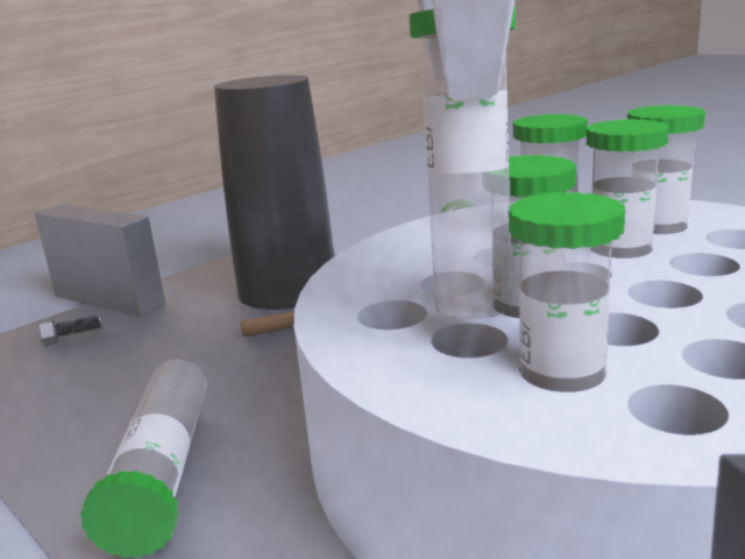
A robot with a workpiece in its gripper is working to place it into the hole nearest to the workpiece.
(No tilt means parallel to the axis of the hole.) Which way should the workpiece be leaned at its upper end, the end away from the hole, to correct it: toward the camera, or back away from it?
Toward the camera
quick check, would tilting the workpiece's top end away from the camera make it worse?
yes
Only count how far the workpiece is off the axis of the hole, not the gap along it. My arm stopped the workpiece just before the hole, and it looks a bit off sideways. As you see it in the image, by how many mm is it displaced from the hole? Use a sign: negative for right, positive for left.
-1.9 mm
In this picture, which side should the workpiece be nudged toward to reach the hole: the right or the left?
It should be nudged toward the left.
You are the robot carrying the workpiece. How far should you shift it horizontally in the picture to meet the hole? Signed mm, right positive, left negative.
-1.9 mm
